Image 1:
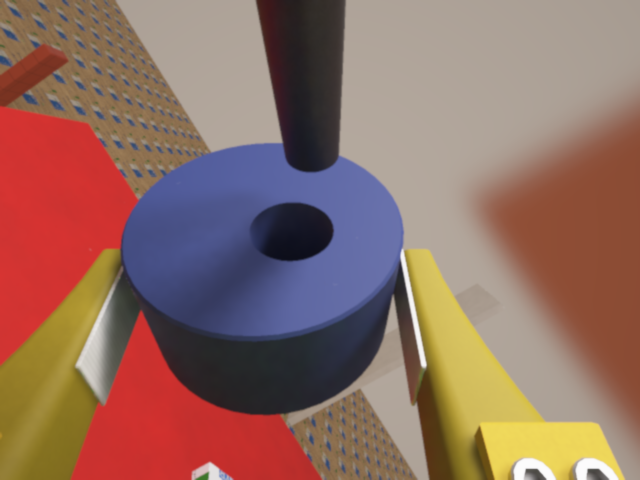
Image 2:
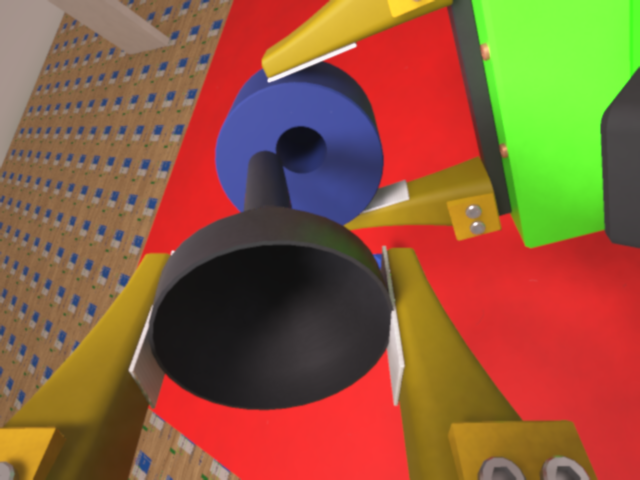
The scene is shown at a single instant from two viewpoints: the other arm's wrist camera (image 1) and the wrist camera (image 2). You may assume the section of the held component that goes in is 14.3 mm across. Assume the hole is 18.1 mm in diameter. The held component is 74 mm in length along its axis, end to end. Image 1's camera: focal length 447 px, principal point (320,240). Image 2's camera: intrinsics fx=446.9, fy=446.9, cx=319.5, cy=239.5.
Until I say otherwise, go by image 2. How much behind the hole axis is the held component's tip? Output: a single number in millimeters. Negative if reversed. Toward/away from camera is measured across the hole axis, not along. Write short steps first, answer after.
Image 2: tip at (265,166), hole at (301,150)
Image 1: tip at (312,153), hole at (291,229)
Let g be the gap along the axis, d the offset away from image 2's camera, and s the offset to the right in image 2
s ≈ -11.1 mm
In image 2 it looks 6.4 mm out along the axis: 0.42 g + 0.9 d + 0.07 s = 6.4
In image 1 it looks 15.9 mm out along the axis: 0.72 g + 0.43 d - 0.55 s = 15.9
Solving: g = 12.3 mm, d = 2.3 mm
Answer: 2.3
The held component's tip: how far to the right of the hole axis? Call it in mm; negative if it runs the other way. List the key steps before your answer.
Tip at (265,166), hole at (301,150)
Gap along the axis ≈ 12.3 mm
Pushed straight in, it lands at (269,150)
Its miss has a component of 31.6 px to the left
Scale that way ≈ 2.86 px/mm
Offset = 31.6 / 2.86 = 11.0 mm
Answer: -11.0
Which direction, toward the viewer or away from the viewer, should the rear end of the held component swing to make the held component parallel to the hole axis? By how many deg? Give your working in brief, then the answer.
Tip at (265,166)
50 mm back along its center line: (271,261)
If it were straight, that would be at (243,262)
The difference has a component of 4.1 px toward the viewer
At about 3.22 px/mm, that's 4.1 / 3.22 = 1.3 mm
Its rear end leans asin(1.3 / 50) = 1° that way, so its tip points away from the viewer
Answer: Away, 1 degree
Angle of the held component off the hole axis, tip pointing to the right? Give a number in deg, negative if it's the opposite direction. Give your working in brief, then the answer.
Tip at (265,166)
50 mm back along its center line: (271,261)
If it were straight, that would be at (243,262)
The difference has a component of 27.2 px to the right
At about 4.21 px/mm, that's 27.2 / 4.21 = 6.5 mm
Its rear end leans asin(6.5 / 50) = 7° that way, so its tip points to the left
Answer: -7
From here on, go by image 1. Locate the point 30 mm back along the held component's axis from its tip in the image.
(301,8)
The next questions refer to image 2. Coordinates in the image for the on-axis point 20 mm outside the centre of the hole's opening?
(298,177)
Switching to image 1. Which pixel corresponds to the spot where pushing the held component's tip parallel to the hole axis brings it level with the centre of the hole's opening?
(312,198)
